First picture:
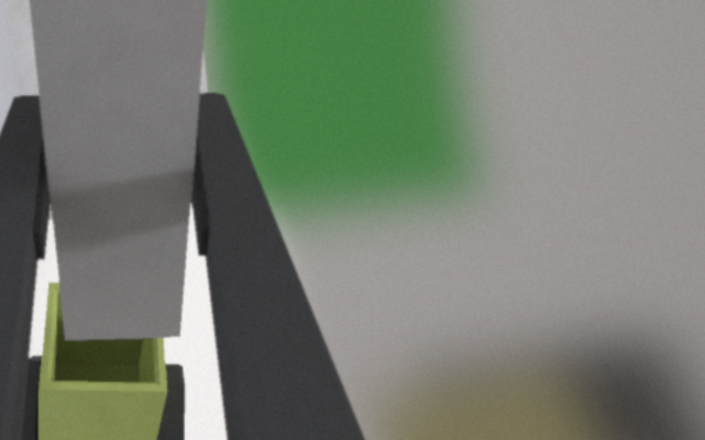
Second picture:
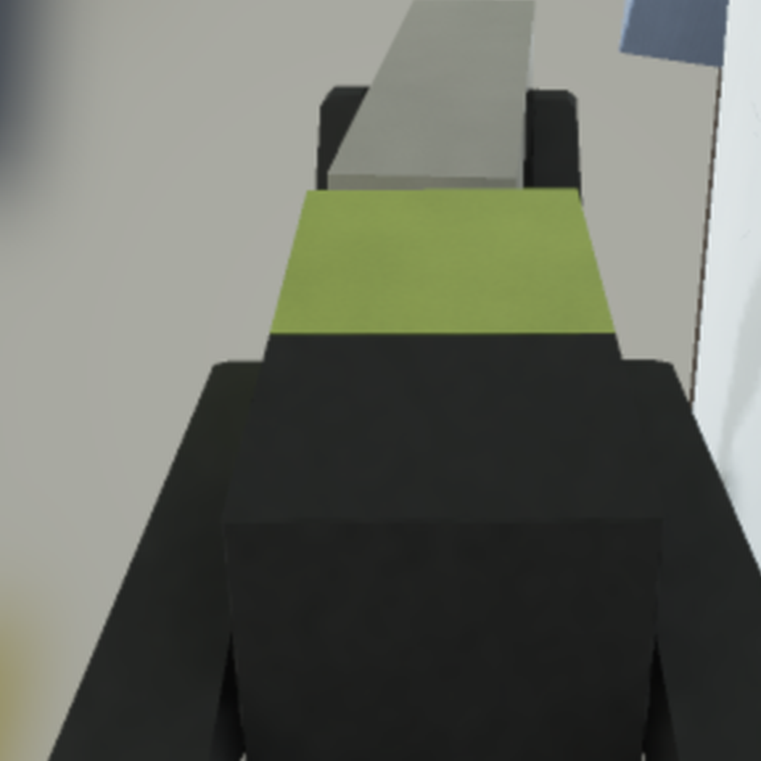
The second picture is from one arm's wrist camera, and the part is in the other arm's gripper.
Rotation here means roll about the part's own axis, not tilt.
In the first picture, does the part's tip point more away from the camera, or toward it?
away
